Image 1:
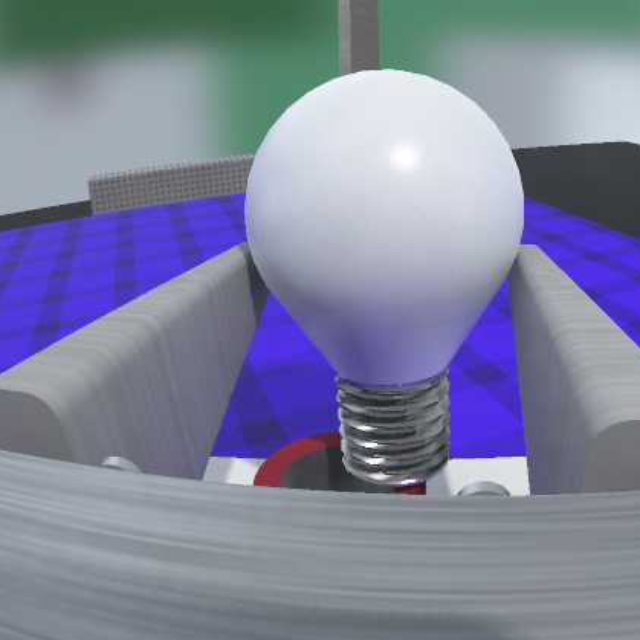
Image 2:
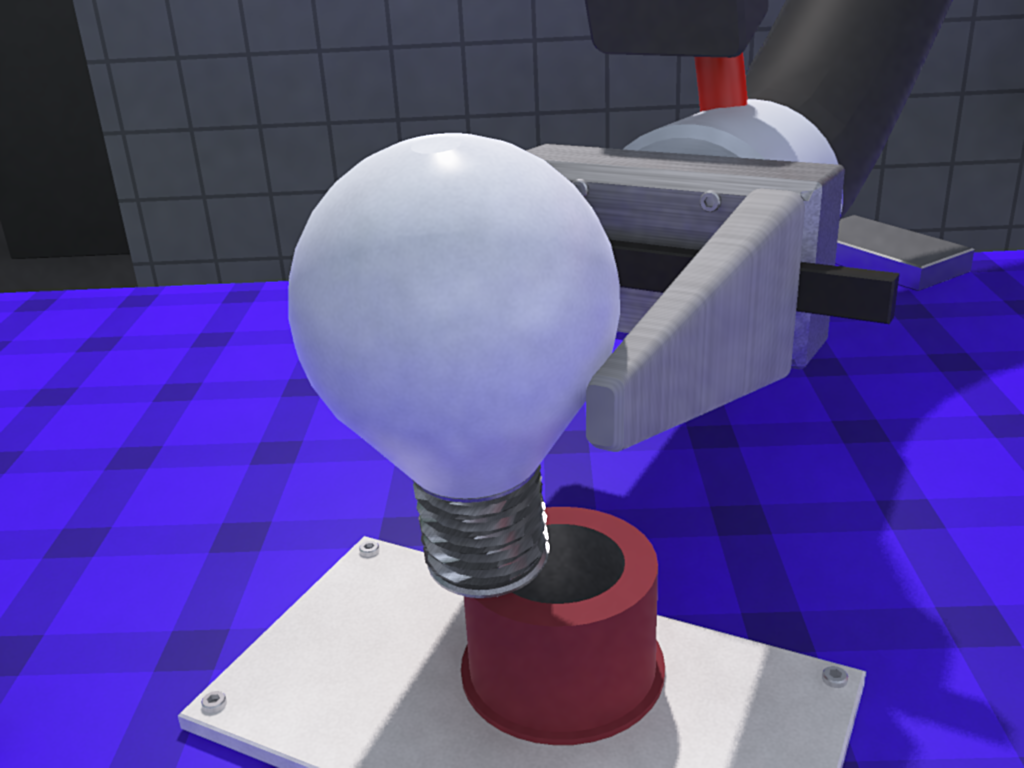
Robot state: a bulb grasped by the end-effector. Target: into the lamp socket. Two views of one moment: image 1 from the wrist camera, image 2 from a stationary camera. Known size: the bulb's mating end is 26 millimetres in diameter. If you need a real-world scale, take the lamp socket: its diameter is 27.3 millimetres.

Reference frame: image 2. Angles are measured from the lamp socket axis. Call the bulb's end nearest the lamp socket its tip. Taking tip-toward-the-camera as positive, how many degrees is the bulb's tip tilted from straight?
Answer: -5 degrees

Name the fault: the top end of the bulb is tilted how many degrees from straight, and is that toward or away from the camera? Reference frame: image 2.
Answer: 5 degrees toward the camera

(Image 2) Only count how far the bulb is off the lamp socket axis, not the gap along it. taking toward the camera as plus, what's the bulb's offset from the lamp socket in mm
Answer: -0.9 mm

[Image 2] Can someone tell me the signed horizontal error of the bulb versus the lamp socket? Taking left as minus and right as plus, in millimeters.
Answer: -14.7 mm

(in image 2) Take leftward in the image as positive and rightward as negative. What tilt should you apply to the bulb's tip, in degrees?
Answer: 2°

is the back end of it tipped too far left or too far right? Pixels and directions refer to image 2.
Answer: left
